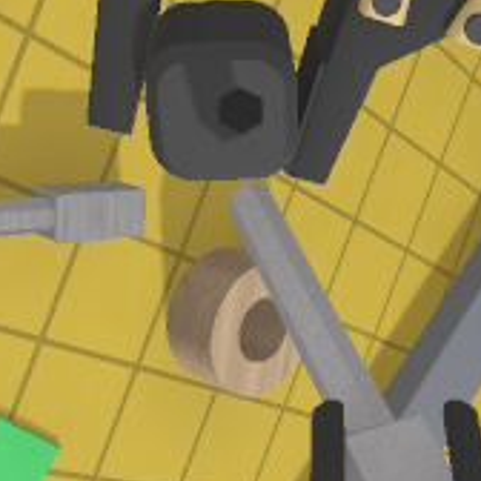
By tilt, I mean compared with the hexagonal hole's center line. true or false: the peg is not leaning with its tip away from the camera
true

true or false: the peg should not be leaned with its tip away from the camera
false

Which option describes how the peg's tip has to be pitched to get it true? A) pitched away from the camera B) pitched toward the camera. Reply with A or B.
A

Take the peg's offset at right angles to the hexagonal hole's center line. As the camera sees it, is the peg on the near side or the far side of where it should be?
the far side

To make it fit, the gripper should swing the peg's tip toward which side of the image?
Right

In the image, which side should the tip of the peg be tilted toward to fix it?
Right

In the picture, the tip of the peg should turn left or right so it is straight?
right
